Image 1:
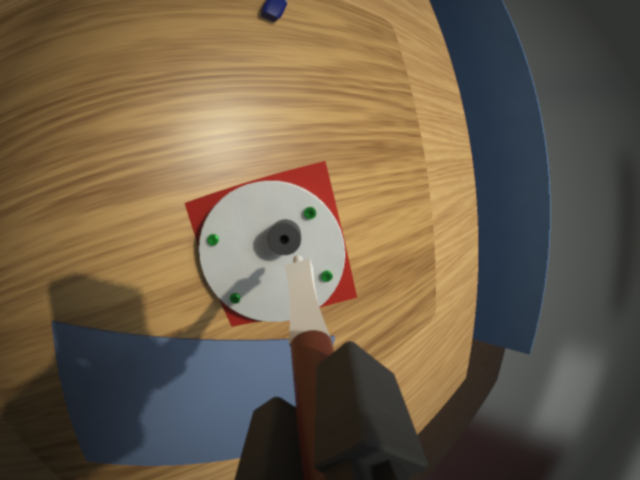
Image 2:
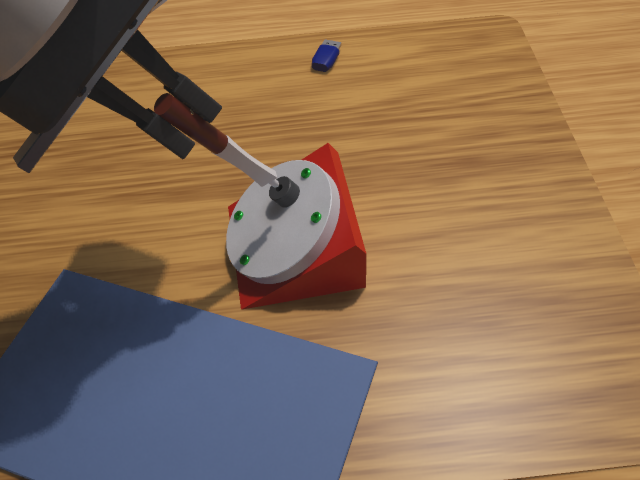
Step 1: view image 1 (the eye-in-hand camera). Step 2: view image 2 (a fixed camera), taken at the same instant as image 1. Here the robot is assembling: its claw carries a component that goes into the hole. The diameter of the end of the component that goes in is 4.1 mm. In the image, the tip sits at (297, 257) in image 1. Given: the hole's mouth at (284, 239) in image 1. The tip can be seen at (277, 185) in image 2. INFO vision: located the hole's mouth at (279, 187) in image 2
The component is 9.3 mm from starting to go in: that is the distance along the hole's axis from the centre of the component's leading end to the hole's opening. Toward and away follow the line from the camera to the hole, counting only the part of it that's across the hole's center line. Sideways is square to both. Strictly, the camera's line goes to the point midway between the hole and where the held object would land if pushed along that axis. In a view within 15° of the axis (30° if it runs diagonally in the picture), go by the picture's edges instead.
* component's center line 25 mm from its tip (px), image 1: (302, 289)
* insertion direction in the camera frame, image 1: [-0.07, -0.25, 0.96]
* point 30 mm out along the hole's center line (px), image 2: (245, 161)
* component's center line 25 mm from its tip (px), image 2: (250, 166)
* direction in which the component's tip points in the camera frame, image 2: [0.50, 0.33, 0.80]
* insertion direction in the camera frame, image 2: [0.56, 0.43, 0.71]
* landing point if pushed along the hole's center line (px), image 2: (287, 193)
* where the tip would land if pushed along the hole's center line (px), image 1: (297, 251)
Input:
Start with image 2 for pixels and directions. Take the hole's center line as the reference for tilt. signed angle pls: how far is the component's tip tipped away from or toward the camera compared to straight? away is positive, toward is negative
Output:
+8°
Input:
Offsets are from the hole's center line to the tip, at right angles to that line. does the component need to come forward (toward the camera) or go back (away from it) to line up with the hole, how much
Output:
back, 8 mm
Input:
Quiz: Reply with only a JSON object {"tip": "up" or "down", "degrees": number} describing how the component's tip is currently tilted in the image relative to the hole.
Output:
{"tip": "up", "degrees": 2}
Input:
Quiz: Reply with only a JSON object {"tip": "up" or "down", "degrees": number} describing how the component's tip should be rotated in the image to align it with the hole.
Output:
{"tip": "down", "degrees": 2}
